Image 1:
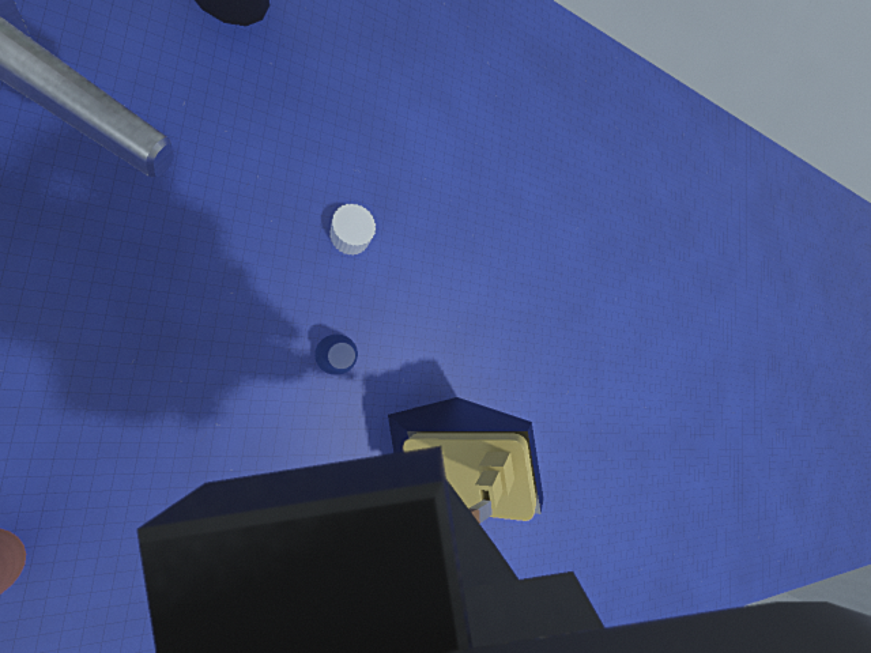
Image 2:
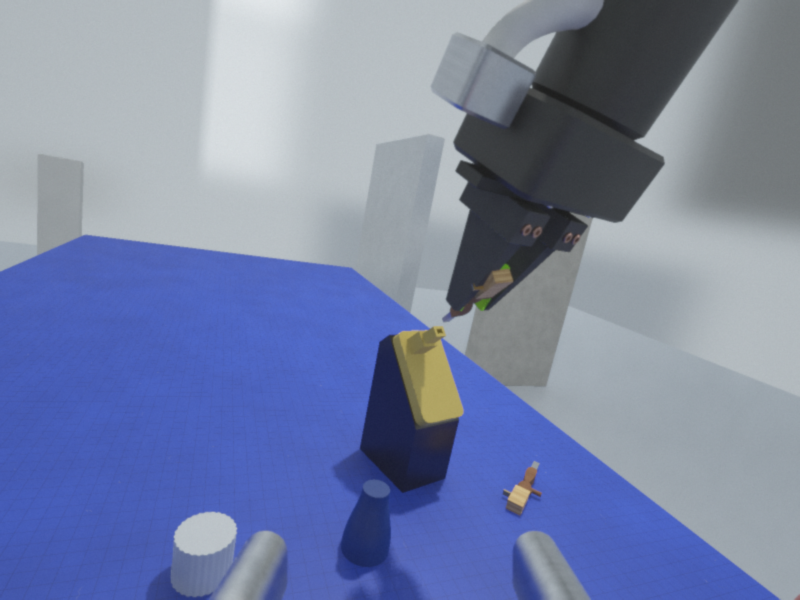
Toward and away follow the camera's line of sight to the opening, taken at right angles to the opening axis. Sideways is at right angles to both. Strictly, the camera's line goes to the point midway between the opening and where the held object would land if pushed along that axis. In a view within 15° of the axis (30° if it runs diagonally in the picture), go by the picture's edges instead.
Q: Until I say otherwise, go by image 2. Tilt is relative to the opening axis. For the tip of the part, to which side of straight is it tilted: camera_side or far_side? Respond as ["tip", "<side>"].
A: ["tip", "far_side"]
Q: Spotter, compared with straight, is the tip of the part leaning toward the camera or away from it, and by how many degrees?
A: Away from the camera, 18°
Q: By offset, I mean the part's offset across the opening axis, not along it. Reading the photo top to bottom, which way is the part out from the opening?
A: Toward the top
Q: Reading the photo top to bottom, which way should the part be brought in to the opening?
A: Toward the bottom
